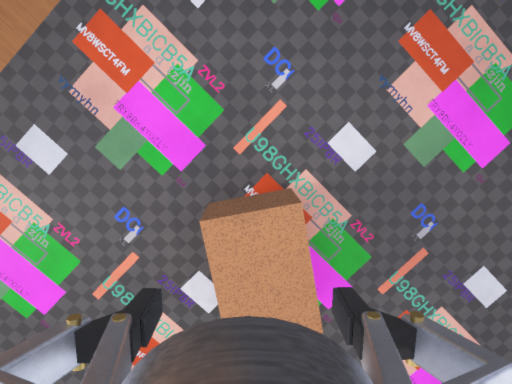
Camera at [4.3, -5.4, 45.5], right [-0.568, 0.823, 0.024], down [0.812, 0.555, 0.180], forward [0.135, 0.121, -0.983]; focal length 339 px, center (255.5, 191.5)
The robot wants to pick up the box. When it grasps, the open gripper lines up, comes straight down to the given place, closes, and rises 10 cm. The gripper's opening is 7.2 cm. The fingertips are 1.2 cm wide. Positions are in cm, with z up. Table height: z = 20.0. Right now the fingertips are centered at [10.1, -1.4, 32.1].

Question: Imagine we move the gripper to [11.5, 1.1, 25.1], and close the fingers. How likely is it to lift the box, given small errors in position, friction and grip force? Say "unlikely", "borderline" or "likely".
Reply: borderline

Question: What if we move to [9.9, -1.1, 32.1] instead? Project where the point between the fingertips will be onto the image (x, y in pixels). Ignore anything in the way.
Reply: [255, 297]

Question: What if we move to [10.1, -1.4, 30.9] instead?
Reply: [247, 286]
